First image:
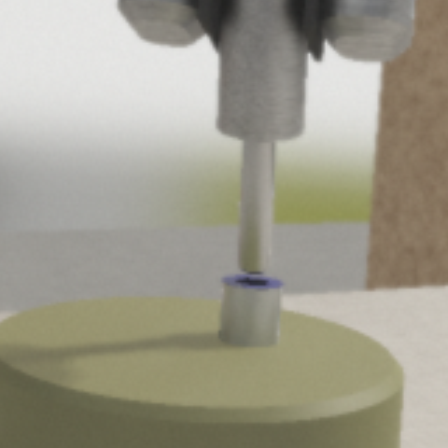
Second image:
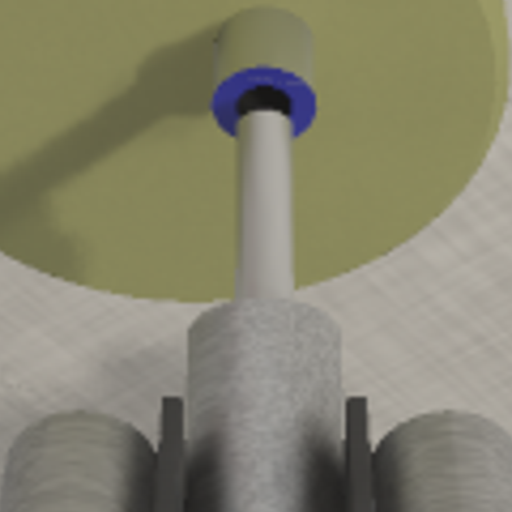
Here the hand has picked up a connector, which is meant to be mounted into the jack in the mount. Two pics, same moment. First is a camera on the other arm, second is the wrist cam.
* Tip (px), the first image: (253, 269)
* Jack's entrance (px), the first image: (252, 282)
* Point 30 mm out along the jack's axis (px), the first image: (269, 35)
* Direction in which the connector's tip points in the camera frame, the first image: [-0.04, 0.97, 0.22]
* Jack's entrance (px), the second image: (264, 106)
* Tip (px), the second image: (264, 119)
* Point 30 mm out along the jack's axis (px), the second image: (260, 424)
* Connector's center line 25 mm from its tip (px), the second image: (264, 428)
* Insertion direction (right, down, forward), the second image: [0.01, -0.66, 0.75]
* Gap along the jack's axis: 1.5 mm
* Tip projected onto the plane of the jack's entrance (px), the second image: (264, 105)
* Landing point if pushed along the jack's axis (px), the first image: (252, 282)
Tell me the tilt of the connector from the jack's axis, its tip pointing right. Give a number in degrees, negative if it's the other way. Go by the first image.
1.2
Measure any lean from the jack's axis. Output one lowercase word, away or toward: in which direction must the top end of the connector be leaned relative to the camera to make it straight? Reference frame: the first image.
away
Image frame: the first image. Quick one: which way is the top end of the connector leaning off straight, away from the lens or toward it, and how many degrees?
Toward the lens, 12.6°
